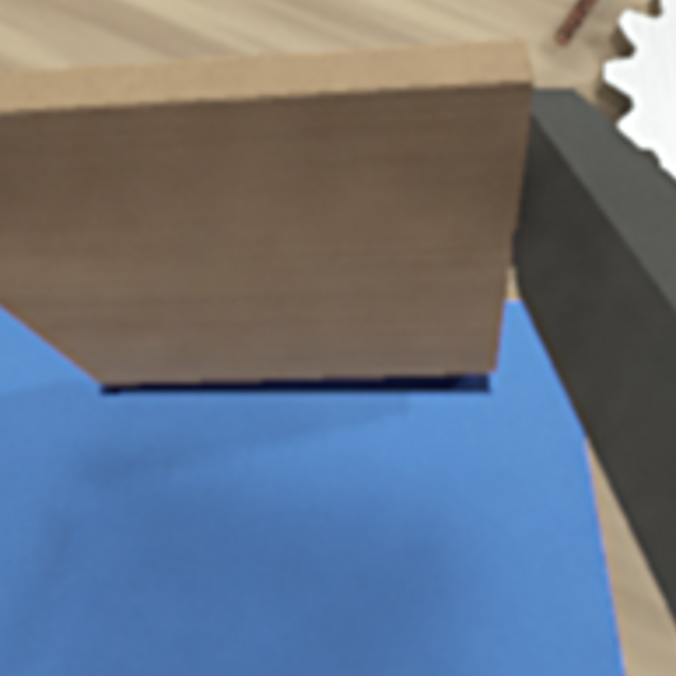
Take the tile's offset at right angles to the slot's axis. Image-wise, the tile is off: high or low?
Low
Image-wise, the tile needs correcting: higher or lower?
Higher
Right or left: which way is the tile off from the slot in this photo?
It's off to the left.
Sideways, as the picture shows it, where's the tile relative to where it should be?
Too far left
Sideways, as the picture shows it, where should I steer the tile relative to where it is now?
Further right
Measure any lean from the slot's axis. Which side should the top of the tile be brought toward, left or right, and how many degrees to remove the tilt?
Right, 8.9°
